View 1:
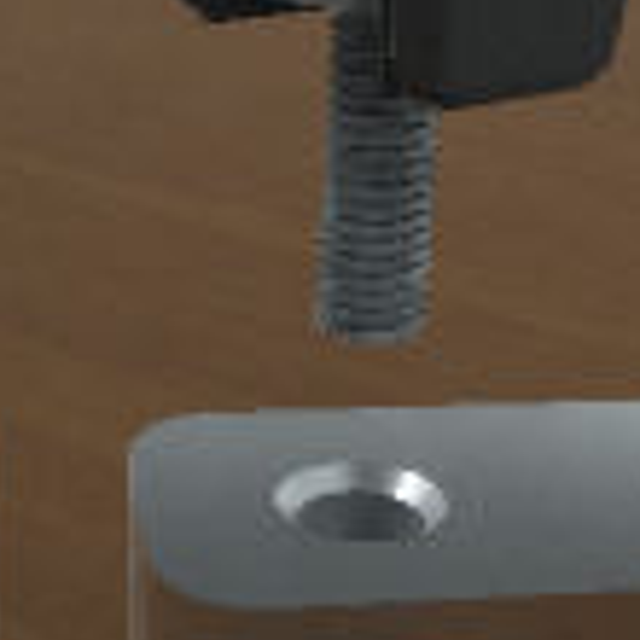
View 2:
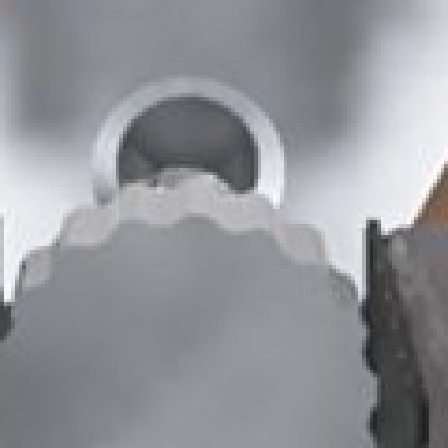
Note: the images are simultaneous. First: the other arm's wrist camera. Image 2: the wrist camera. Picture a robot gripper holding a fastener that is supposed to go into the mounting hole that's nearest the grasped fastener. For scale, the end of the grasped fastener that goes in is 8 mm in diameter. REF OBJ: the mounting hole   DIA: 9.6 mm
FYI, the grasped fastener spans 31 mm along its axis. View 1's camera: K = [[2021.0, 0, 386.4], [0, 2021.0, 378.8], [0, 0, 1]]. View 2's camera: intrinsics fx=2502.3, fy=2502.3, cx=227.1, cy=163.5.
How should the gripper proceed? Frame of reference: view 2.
It's lined up and straight, so slide it straight in.
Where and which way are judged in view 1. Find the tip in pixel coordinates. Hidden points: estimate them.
(369, 324)
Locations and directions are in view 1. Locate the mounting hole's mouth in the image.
(361, 501)
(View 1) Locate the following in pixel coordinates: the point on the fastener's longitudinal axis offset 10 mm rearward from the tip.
(378, 191)
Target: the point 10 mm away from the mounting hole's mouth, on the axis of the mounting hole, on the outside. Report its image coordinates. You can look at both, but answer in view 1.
(369, 377)
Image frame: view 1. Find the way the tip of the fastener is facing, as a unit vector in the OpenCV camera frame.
[-0.06, 0.91, 0.40]
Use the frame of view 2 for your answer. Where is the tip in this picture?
(183, 229)
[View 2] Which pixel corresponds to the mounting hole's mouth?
(187, 171)
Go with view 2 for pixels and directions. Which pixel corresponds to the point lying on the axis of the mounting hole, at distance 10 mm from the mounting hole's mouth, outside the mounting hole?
(187, 211)
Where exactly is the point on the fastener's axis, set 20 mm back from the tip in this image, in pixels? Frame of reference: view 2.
(182, 332)
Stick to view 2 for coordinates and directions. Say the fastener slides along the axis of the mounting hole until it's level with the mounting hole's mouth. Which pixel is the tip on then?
(183, 171)
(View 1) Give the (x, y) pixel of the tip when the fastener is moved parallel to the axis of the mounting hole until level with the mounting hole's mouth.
(359, 499)
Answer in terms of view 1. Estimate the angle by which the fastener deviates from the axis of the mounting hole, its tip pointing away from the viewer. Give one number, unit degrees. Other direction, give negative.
0
